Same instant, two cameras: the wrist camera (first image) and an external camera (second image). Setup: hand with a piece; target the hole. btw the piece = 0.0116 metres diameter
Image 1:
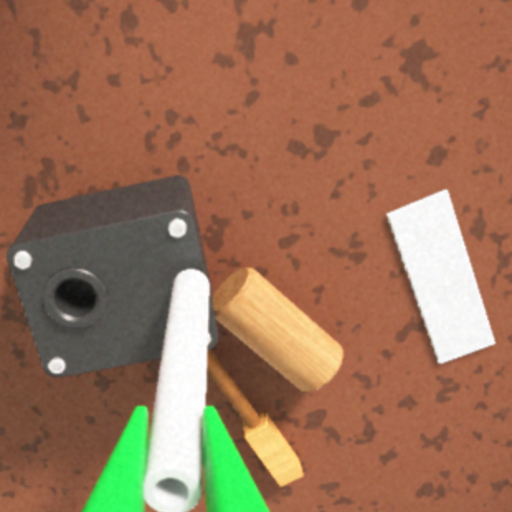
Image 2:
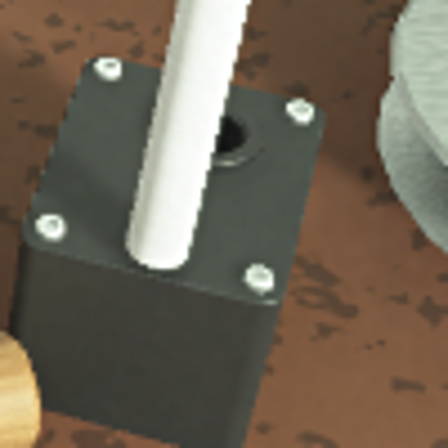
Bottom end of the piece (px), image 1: (191, 286)
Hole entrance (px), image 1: (74, 299)
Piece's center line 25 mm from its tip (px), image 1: (187, 320)
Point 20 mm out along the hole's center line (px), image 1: (66, 326)
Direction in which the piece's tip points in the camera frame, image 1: [0.09, -0.39, 0.92]
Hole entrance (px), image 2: (209, 128)
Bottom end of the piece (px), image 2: (156, 247)
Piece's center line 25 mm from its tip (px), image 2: (179, 147)
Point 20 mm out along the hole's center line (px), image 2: (225, 53)
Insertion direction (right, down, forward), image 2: [0.00, 0.73, 0.68]
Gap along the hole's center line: 0.5 mm
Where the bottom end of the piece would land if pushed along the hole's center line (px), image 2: (156, 249)
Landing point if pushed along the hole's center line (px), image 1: (191, 285)

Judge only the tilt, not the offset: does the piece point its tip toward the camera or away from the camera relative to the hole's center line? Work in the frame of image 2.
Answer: Toward

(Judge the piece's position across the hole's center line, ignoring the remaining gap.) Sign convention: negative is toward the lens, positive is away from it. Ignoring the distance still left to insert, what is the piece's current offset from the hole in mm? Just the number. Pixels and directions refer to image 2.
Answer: -38.7

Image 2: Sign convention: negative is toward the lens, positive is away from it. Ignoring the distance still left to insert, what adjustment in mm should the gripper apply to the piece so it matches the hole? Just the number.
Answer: 38.7

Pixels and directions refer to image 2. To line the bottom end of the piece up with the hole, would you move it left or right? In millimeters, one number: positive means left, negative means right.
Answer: -5.2
